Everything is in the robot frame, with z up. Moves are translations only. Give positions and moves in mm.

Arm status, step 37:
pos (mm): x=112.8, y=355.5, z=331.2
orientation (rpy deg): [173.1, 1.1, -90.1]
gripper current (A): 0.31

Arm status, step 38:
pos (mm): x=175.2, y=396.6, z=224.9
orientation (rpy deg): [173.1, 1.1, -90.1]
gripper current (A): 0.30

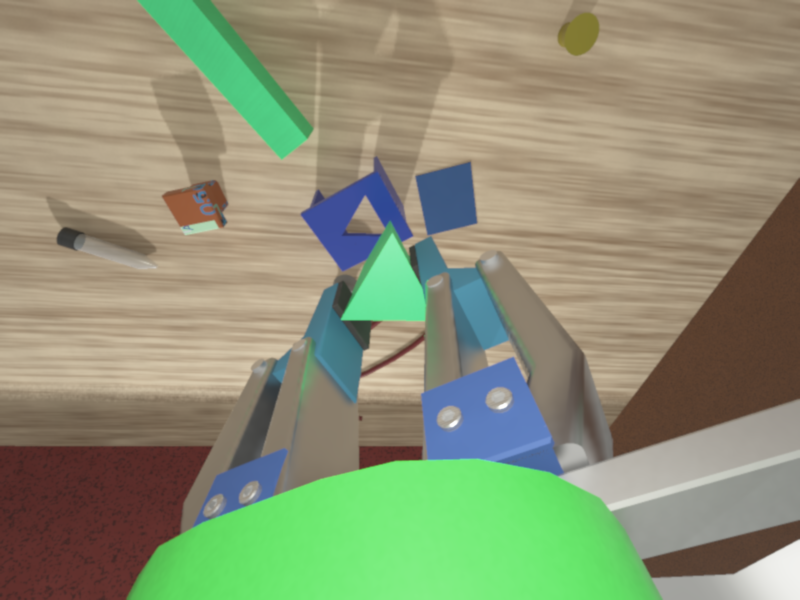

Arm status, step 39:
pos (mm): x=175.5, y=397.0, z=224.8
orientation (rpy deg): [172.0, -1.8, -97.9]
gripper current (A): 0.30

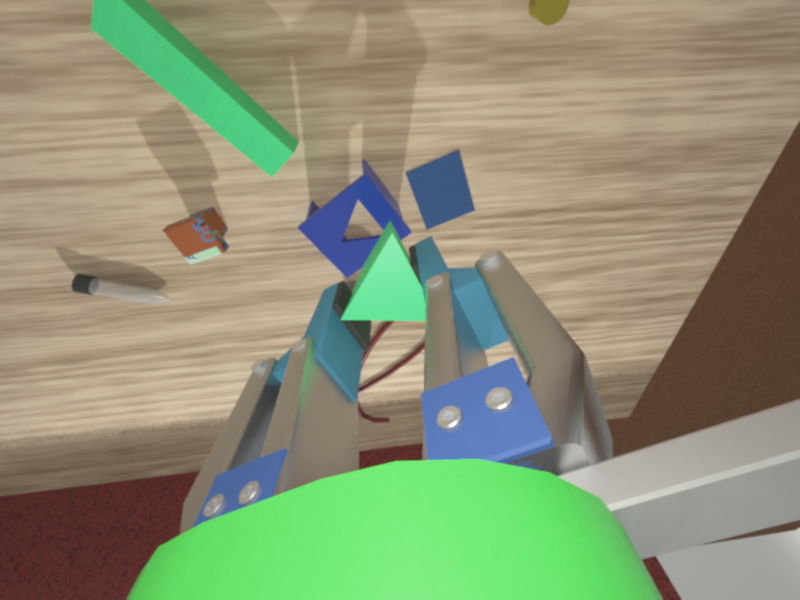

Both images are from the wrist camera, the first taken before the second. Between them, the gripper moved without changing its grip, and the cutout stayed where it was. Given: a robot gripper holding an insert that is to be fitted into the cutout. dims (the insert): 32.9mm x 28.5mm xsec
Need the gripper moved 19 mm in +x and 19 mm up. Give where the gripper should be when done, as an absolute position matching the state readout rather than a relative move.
x=194.5, y=397.0, z=243.8
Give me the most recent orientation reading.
[172.0, -1.8, -97.9]
